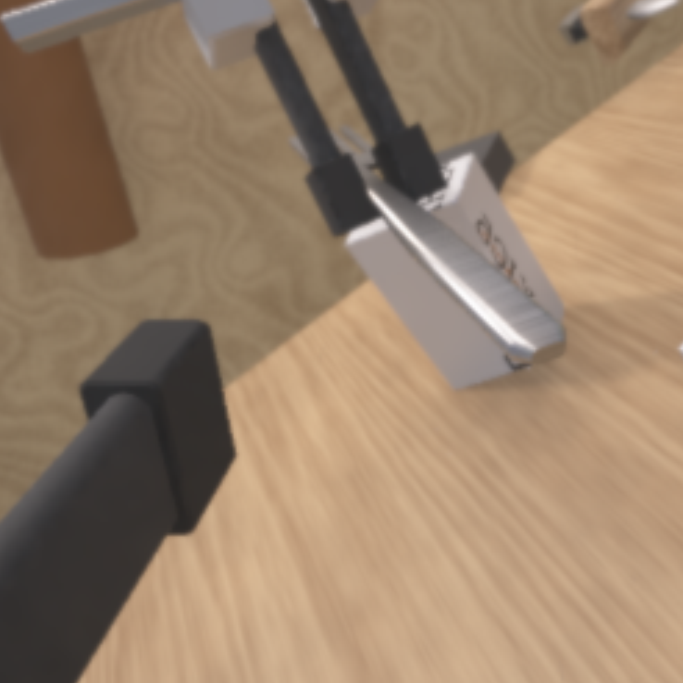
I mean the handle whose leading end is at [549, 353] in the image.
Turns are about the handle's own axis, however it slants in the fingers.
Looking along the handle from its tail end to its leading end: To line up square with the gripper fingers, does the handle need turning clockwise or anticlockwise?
Clockwise
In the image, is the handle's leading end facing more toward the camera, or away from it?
Toward
